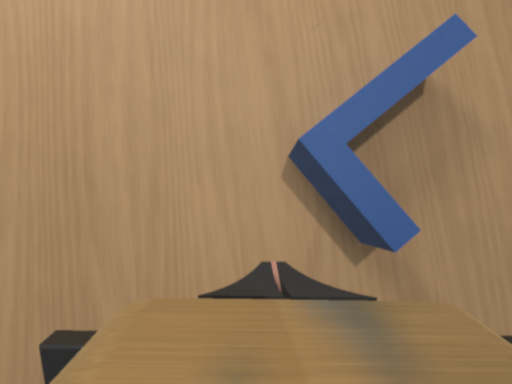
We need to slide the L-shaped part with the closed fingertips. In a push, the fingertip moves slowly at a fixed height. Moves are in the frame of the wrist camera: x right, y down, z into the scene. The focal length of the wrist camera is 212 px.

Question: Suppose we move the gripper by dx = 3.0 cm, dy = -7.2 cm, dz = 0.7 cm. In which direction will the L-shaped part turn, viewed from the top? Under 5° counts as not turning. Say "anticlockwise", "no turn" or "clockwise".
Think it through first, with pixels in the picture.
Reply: The push goes from (273, 273) to (327, 135).
In the picture, it goes mostly up.
The center of mass is at (366, 133). Projected to the push's height, it's at (378, 125).
The push's line passes left of the center of mass.
Pushing up, left of the center of mass, turns it clockwise.
Answer: clockwise

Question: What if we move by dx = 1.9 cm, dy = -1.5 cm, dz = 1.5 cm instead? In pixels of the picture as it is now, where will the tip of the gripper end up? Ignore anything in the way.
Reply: (304, 238)

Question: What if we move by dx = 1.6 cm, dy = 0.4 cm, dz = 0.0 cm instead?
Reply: (305, 280)

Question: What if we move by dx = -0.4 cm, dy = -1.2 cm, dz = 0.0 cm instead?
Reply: (265, 250)

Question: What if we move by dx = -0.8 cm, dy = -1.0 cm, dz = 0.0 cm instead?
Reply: (257, 252)

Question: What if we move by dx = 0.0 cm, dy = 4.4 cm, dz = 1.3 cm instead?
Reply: (271, 341)

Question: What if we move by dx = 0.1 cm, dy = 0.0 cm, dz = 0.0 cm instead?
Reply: (274, 273)
